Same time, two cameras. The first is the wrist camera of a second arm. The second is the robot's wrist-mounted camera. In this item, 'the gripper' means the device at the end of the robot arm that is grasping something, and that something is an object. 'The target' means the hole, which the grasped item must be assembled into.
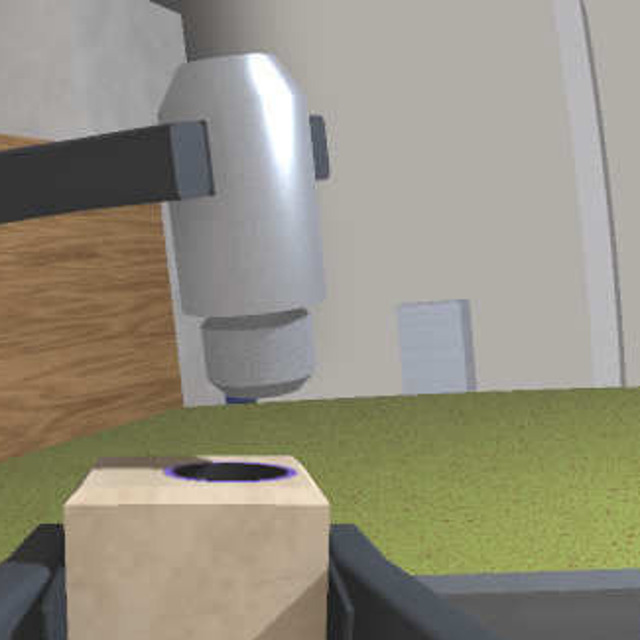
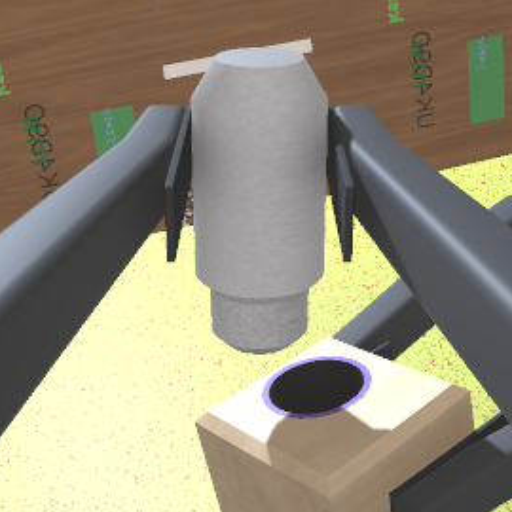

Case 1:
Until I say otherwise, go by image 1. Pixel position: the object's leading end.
(263, 388)
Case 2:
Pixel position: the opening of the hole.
(230, 471)
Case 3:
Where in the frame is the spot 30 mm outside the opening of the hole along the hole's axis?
(230, 278)
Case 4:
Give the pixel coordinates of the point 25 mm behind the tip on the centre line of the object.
(246, 234)
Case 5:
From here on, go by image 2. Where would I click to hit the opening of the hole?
(316, 386)
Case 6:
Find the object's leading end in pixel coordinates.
(259, 337)
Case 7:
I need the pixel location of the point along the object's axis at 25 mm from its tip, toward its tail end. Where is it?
(259, 211)
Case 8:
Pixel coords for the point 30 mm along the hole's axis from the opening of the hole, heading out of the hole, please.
(286, 245)
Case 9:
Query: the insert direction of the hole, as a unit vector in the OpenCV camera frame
[0.19, 0.94, 0.28]
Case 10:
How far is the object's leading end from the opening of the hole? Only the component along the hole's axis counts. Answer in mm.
12.5 mm
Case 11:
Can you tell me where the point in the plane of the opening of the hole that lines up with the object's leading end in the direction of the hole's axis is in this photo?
(272, 393)
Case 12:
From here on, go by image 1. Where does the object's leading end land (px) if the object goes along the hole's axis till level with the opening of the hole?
(262, 465)
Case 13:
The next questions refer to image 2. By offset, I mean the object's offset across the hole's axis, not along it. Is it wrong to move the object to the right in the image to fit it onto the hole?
No
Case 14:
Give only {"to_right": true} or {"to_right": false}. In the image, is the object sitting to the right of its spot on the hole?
{"to_right": false}
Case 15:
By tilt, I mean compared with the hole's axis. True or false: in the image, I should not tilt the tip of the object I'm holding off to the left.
True
